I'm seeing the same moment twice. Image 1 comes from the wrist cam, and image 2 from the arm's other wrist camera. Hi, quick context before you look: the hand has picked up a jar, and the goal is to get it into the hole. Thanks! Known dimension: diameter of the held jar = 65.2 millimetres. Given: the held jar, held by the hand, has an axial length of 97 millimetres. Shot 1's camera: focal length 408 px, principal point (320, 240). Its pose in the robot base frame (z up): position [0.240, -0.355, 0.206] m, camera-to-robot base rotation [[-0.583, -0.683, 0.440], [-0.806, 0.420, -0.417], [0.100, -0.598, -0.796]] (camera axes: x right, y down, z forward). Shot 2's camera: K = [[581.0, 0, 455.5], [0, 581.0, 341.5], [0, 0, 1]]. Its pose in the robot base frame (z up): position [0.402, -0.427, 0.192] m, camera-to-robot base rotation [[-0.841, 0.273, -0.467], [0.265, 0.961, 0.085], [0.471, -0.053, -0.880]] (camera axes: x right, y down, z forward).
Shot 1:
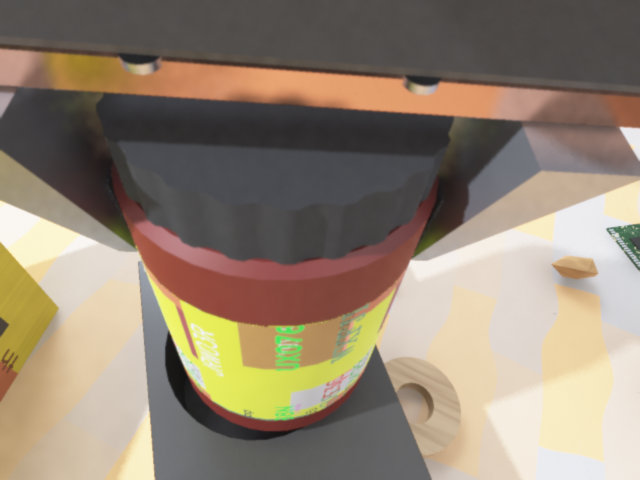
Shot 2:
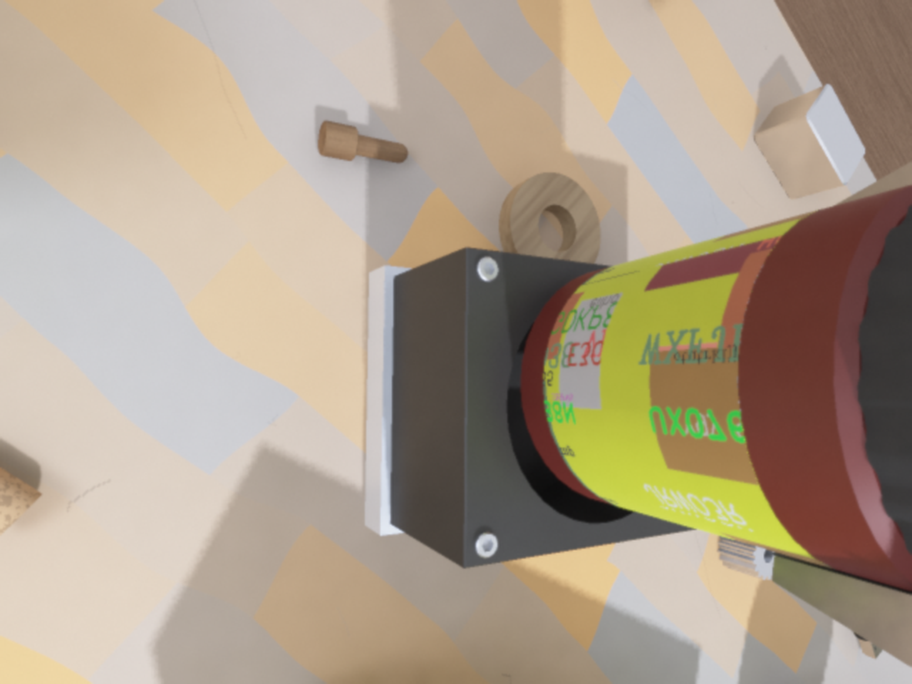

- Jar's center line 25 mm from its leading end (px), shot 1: (278, 299)
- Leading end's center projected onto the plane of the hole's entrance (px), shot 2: (608, 383)
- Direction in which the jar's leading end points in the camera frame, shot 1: [-0.09, 0.65, 0.76]
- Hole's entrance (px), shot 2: (604, 404)
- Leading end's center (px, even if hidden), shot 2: (615, 384)
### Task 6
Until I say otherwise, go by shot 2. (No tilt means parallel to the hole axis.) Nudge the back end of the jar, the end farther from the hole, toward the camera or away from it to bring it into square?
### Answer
Away from it
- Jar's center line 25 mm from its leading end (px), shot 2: (683, 384)
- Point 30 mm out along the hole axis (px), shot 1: (259, 300)
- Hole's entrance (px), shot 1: (261, 339)
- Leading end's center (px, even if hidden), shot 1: (278, 336)
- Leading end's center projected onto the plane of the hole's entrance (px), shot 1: (277, 339)
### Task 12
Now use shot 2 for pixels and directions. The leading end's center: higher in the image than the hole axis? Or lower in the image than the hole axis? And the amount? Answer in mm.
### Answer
5.9 mm higher
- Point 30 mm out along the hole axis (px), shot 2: (690, 409)
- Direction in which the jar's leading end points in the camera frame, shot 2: [-0.42, 0.06, 0.91]
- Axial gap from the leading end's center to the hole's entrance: 2.9 mm
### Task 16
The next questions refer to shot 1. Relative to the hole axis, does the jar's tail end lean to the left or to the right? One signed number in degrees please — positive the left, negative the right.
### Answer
0
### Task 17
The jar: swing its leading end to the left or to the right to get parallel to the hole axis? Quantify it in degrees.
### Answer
0°
